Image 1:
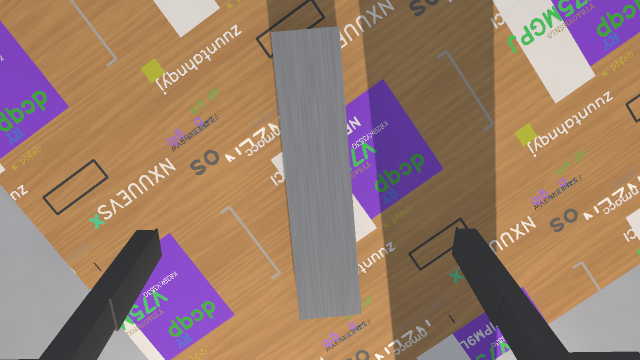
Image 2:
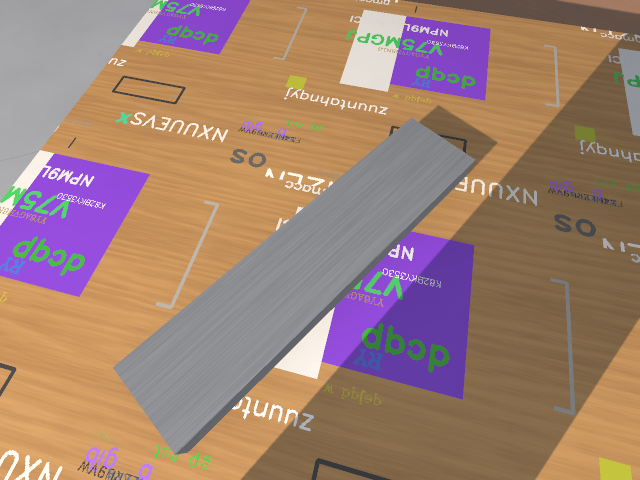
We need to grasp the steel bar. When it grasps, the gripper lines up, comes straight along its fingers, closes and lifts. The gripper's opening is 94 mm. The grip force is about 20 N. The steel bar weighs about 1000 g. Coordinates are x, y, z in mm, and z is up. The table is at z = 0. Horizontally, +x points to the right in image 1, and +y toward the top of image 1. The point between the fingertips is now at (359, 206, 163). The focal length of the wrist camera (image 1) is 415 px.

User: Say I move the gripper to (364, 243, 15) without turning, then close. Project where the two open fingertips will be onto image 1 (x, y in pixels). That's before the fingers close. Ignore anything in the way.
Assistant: (244, 122) and (386, 122)

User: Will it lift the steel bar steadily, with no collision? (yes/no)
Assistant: no

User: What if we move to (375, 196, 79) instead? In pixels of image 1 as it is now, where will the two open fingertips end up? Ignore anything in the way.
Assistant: (250, 213) and (429, 213)
